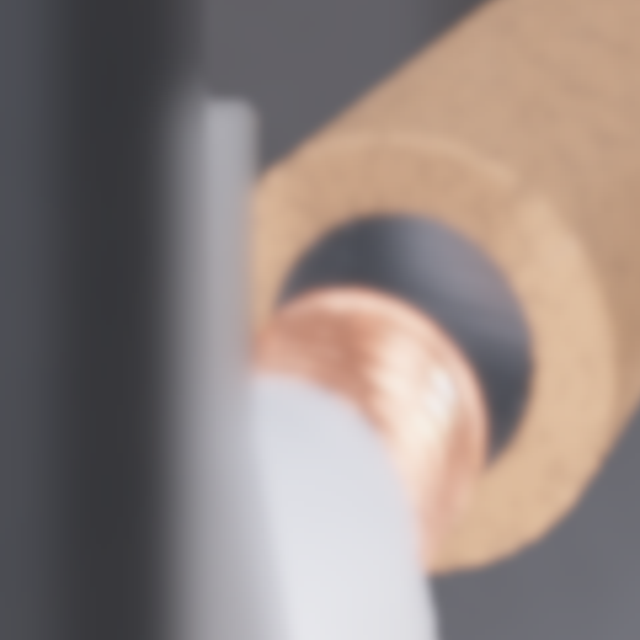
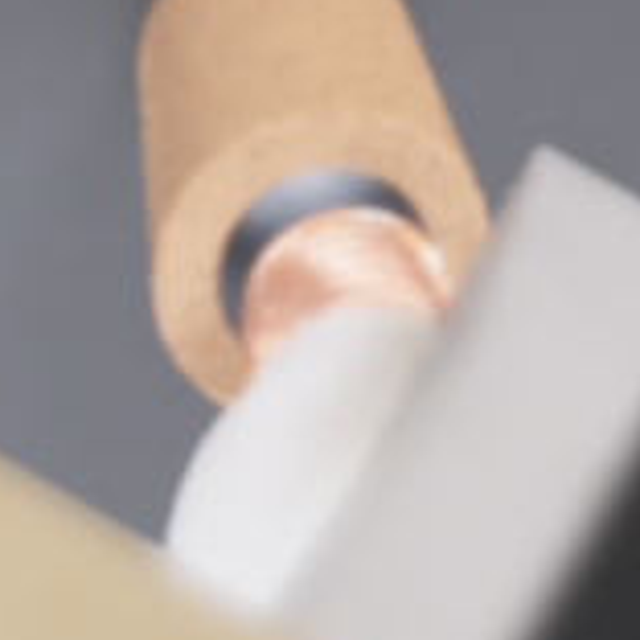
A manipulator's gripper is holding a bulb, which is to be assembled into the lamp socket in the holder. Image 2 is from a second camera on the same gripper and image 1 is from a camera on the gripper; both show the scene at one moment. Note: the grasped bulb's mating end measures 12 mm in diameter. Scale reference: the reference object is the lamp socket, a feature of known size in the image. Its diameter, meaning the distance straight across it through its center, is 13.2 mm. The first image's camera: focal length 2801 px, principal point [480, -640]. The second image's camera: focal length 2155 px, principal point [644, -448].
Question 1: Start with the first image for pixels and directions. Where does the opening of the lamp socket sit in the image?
[400, 352]
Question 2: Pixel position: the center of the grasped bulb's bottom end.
[358, 422]
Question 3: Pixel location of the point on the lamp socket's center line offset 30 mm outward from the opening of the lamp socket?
[138, 635]
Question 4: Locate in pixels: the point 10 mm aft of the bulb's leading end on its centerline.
[286, 509]
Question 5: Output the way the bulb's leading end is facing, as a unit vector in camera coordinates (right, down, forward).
[0.25, 0.01, 0.97]
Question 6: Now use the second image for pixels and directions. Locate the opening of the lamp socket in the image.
[326, 271]
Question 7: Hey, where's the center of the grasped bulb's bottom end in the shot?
[346, 303]
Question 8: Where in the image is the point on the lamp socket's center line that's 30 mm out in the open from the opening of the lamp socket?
[395, 568]
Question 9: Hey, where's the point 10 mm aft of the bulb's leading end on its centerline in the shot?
[360, 392]
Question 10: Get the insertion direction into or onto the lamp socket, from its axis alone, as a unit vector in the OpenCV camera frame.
[-0.25, -0.14, 0.96]
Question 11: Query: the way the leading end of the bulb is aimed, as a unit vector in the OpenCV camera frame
[-0.21, -0.14, 0.97]
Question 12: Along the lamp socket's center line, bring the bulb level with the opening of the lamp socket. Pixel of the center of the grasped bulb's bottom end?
[334, 255]
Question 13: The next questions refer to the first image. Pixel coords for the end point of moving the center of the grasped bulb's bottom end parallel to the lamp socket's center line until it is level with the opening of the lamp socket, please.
[401, 375]
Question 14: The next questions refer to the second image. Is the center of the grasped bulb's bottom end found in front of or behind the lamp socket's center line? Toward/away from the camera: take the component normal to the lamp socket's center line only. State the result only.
In front
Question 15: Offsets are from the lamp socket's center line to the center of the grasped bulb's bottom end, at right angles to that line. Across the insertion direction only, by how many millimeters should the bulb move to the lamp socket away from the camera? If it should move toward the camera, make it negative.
+0.8 mm
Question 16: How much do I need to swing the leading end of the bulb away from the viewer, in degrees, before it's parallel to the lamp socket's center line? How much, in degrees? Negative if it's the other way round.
-1.0
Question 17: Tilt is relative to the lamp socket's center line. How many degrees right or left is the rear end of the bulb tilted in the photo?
2.3° left.
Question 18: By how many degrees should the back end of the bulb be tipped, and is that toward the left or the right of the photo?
2.3°, toward the right.
